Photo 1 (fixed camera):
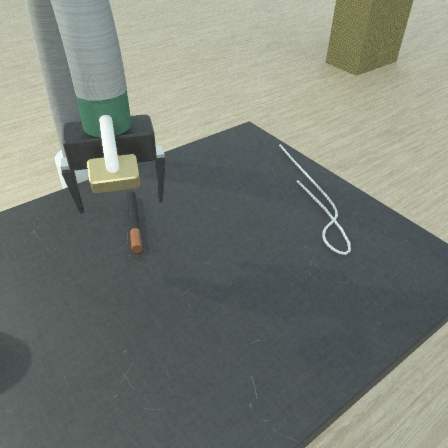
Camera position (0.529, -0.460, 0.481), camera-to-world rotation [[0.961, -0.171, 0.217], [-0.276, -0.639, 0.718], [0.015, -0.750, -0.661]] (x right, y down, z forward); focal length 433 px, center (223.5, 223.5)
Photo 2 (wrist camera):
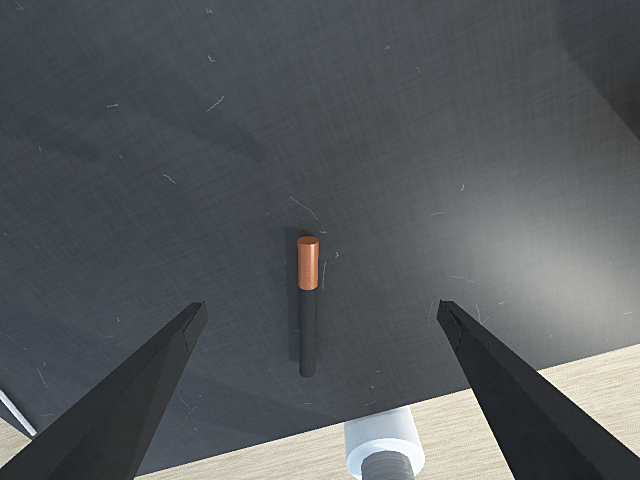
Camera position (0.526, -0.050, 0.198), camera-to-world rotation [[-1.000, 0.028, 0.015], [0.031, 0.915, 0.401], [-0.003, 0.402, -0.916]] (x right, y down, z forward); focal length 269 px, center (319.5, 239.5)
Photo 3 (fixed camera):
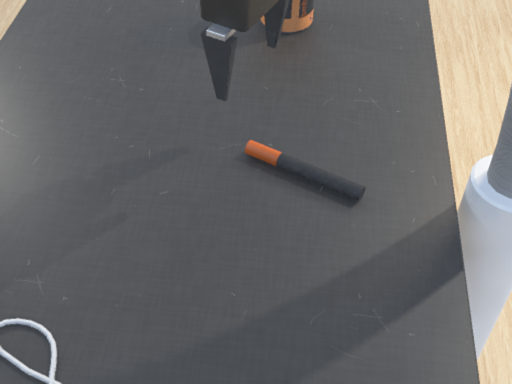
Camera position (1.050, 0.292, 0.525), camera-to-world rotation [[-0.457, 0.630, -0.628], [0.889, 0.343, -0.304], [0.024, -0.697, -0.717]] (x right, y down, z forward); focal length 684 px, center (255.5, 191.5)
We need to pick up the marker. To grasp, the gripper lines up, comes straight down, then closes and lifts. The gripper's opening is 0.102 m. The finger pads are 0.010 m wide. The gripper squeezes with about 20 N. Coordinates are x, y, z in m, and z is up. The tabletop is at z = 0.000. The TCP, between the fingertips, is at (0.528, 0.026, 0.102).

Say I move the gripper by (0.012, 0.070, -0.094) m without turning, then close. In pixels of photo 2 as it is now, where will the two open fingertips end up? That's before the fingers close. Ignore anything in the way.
(251, 306) and (369, 306)

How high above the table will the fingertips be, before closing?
0.008 m

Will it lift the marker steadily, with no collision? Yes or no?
Yes
